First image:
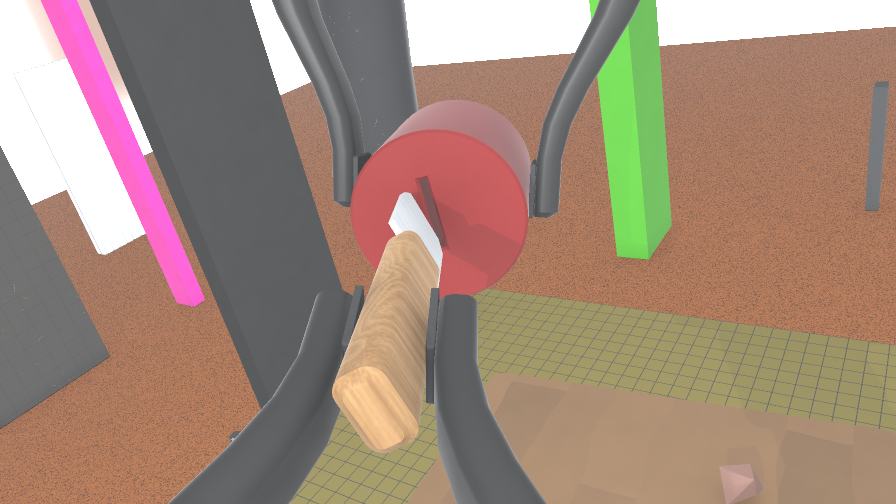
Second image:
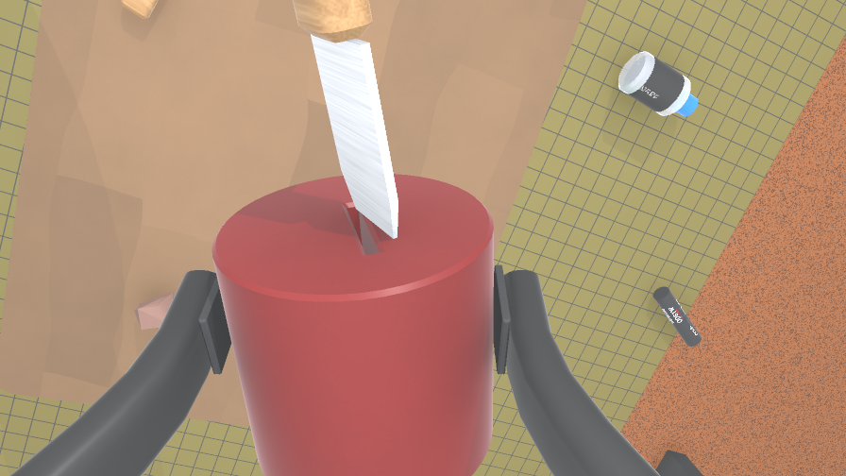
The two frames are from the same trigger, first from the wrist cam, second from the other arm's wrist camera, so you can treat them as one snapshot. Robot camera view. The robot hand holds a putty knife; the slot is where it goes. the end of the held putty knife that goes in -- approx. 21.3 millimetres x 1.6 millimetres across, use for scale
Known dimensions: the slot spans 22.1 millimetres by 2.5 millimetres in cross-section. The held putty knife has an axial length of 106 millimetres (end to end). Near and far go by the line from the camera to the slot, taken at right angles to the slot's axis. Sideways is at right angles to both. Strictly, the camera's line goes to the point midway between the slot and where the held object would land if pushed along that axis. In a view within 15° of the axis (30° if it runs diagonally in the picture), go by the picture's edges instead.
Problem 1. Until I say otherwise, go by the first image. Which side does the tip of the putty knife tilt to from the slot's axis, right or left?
left

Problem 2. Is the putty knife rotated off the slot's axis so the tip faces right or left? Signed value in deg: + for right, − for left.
-4

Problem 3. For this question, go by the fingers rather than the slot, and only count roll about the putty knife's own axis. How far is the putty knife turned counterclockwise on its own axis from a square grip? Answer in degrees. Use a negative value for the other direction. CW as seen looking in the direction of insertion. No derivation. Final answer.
31

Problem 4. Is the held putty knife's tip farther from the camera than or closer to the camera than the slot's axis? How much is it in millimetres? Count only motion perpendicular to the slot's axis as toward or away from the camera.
farther, 1.9 mm

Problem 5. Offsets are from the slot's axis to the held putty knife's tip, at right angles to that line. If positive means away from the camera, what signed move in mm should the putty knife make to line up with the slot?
-1.9 mm

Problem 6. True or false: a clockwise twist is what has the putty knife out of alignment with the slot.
False

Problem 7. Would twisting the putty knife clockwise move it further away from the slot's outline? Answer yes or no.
No

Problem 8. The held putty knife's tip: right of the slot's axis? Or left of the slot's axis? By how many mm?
left, 2.0 mm

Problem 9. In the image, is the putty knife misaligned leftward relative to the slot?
Yes

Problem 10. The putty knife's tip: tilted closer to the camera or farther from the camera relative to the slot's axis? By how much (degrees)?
farther, 5°

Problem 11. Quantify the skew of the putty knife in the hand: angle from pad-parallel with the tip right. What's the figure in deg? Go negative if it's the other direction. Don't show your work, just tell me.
0
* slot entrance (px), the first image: [432, 214]
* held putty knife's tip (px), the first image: [423, 217]
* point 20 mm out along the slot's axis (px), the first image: [421, 238]
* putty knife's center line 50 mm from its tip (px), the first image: [408, 278]
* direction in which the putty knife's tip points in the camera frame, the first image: [0.03, -0.33, 0.94]
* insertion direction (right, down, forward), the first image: [0.13, -0.37, 0.92]
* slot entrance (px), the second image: [361, 225]
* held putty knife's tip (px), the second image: [375, 222]
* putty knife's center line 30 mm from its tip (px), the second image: [343, 68]
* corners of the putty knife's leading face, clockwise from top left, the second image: [356, 208], [359, 207], [397, 237], [393, 239]
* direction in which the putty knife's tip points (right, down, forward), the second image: [0.14, 0.86, 0.49]
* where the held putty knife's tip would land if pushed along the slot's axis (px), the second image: [375, 223]
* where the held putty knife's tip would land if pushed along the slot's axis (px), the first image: [423, 216]
